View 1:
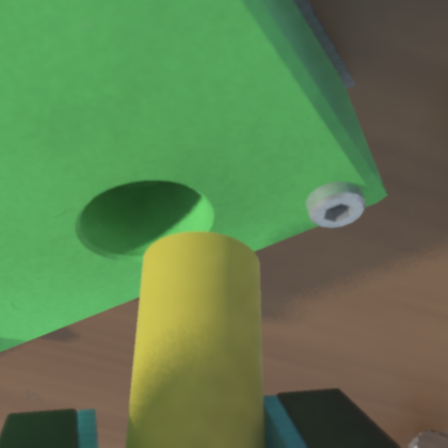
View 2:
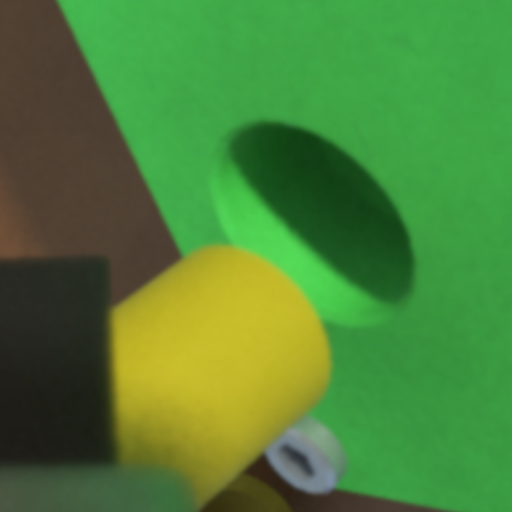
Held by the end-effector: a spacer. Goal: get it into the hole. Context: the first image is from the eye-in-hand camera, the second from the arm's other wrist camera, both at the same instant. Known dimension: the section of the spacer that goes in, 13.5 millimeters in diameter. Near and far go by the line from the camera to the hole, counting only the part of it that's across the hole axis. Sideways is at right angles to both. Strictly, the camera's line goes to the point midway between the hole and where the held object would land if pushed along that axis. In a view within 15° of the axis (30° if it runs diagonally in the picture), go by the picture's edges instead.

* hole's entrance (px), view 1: [144, 223]
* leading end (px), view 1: [201, 265]
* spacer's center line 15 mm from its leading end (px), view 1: [196, 393]
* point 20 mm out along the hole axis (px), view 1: [163, 387]
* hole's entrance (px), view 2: [308, 226]
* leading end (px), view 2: [246, 333]
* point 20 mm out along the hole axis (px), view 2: [118, 407]
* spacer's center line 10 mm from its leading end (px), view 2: [156, 405]
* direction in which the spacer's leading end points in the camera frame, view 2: [0.67, -0.44, 0.60]
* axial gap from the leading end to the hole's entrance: 0.60 cm
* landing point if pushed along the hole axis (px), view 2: [297, 283]
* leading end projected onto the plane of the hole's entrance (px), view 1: [193, 221]
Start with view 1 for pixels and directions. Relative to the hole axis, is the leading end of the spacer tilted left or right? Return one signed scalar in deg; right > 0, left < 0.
+10
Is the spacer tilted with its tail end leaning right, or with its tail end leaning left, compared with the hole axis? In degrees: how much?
10° left
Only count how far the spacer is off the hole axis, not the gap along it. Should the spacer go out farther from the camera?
No
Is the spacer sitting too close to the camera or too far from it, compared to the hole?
Too far
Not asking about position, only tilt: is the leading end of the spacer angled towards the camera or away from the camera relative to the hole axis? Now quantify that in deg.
1° away
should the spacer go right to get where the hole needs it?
no
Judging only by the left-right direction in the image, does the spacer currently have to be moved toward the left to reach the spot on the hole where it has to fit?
Yes
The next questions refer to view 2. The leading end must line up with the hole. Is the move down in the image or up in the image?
up
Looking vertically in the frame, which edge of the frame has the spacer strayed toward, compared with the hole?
The bottom edge
